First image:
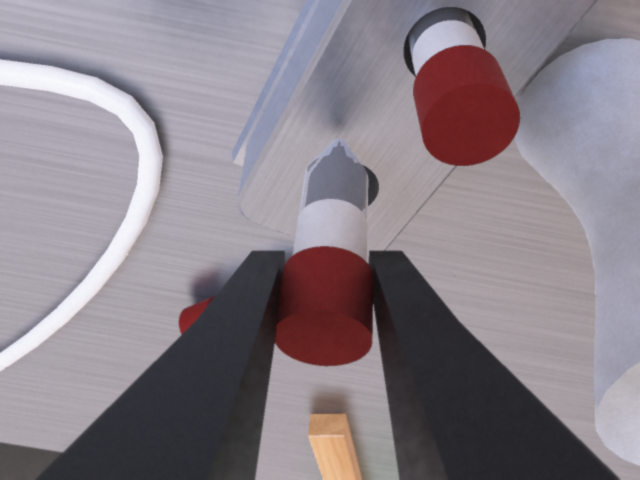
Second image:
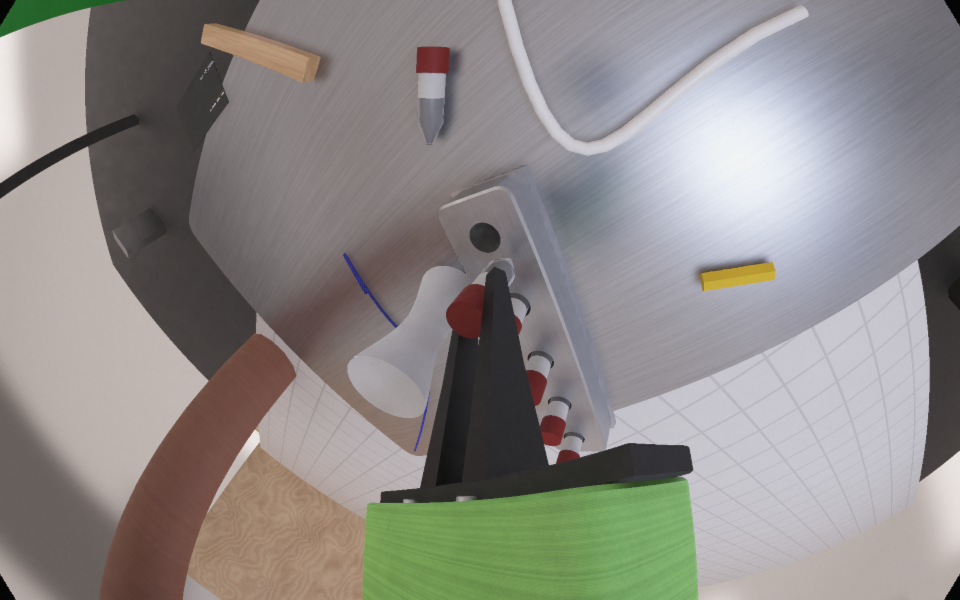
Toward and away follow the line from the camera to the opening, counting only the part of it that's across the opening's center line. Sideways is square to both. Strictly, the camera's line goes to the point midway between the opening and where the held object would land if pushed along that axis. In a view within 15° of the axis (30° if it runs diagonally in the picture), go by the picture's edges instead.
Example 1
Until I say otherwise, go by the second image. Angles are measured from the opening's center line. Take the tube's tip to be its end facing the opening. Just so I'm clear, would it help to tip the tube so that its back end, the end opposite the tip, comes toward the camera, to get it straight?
No
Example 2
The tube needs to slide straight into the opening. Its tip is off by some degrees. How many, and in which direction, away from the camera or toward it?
4 degrees, away from the camera.
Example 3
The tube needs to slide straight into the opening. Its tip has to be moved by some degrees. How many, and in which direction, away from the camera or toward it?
4 degrees, toward the camera.
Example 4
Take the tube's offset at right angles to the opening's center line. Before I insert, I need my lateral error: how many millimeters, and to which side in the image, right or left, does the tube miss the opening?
15.8 mm, right
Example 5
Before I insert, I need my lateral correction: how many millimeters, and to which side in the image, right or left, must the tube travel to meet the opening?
15.8 mm, left
